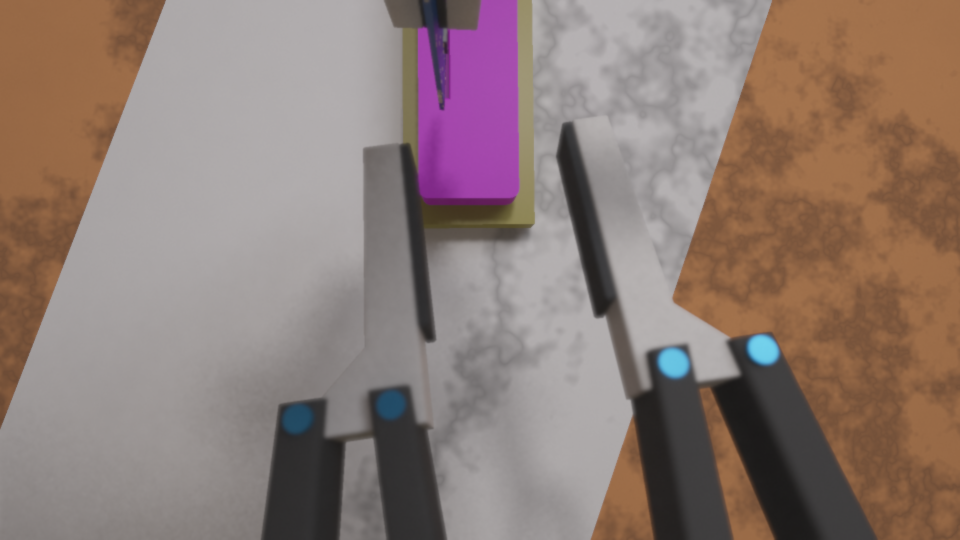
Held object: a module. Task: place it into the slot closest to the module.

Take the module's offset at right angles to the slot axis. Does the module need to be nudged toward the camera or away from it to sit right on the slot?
Away from it
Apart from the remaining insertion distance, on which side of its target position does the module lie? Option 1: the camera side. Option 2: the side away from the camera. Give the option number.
1
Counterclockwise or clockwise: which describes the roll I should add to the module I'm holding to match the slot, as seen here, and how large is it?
Counterclockwise, 1.7°.
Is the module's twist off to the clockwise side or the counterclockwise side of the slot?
clockwise
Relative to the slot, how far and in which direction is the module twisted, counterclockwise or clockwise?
It's twisted 1.7° clockwise.
